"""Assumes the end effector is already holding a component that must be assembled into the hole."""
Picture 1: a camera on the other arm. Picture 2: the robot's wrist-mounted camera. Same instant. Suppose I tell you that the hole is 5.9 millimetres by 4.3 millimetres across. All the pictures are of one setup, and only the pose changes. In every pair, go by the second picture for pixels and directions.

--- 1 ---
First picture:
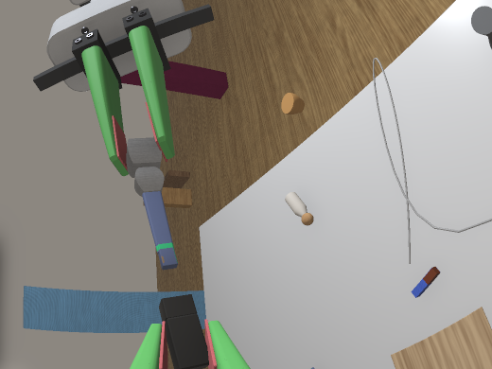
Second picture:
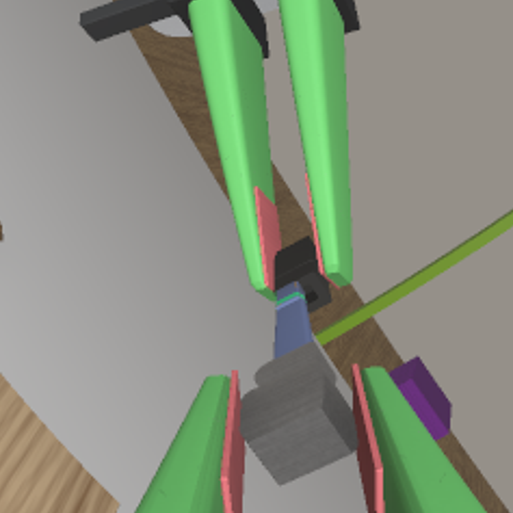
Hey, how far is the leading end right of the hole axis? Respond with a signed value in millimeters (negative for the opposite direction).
-2.6
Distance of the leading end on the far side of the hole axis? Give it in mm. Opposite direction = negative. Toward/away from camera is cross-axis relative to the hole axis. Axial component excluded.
-5.9
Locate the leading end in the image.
[290, 292]
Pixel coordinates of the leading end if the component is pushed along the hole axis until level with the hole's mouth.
[289, 273]

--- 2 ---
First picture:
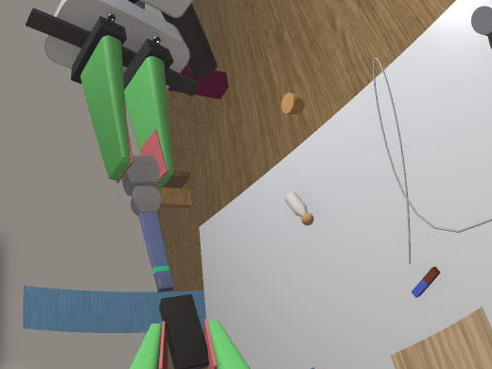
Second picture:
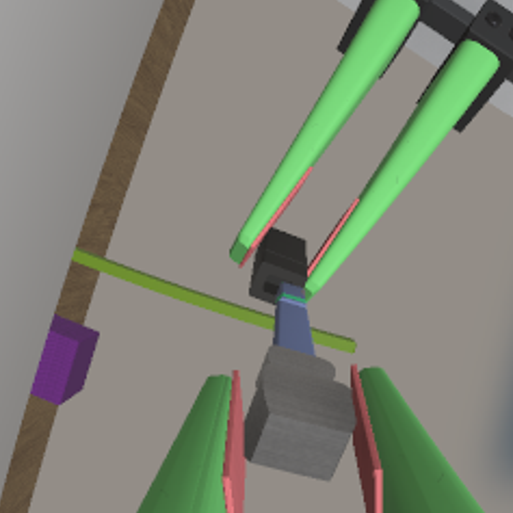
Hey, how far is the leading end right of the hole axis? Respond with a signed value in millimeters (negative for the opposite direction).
+2.6
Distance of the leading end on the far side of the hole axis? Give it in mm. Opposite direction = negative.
-0.6
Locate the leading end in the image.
[290, 292]
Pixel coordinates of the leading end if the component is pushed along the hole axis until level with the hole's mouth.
[290, 284]

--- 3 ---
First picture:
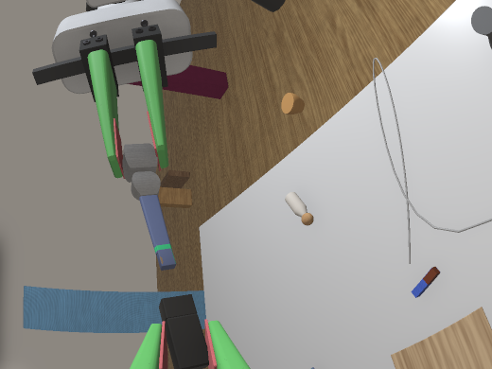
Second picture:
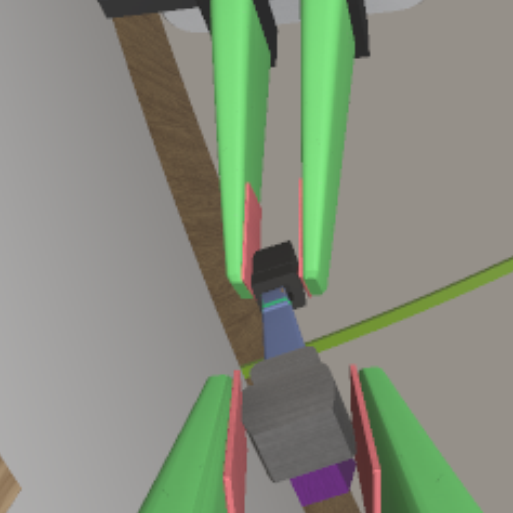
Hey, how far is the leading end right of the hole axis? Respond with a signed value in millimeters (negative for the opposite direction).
-0.9
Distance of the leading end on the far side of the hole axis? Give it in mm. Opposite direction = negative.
-4.1
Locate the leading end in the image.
[274, 297]
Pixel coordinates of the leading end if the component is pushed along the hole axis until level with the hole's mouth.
[273, 279]

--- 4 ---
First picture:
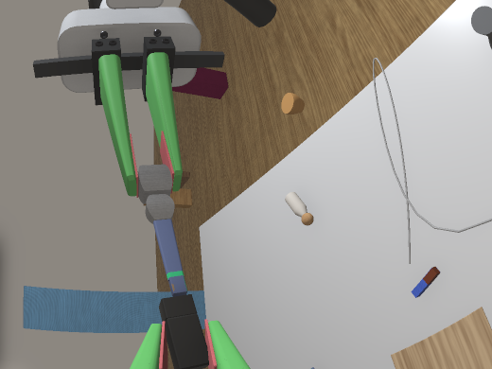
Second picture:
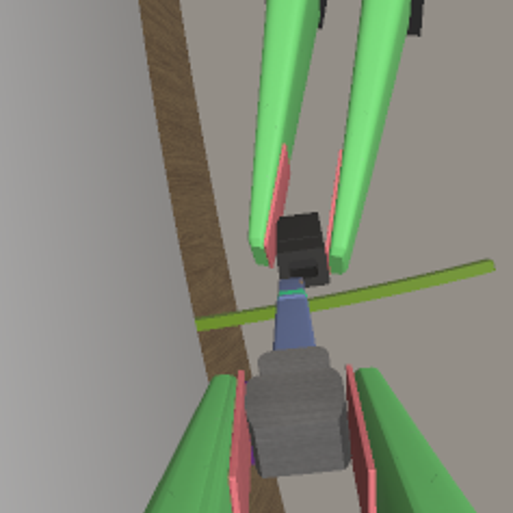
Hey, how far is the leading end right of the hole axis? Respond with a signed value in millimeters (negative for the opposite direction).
-2.7
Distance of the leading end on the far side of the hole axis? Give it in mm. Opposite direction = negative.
+2.3
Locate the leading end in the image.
[291, 286]
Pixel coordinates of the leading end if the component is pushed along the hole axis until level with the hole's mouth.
[291, 280]
